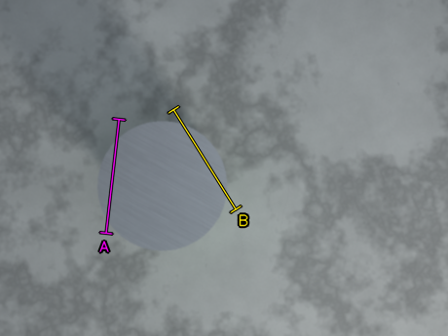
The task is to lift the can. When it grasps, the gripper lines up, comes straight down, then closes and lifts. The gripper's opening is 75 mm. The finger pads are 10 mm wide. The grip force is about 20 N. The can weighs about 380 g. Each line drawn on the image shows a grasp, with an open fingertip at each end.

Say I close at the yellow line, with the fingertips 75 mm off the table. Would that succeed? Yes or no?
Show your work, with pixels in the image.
Open fingertips: [173, 109] and [235, 209]
Way in: clear.
The fingers overlap it by 35 mm from their tips.
They meet a corner or a slope.
That's too steep for friction to hold.
Answer: No
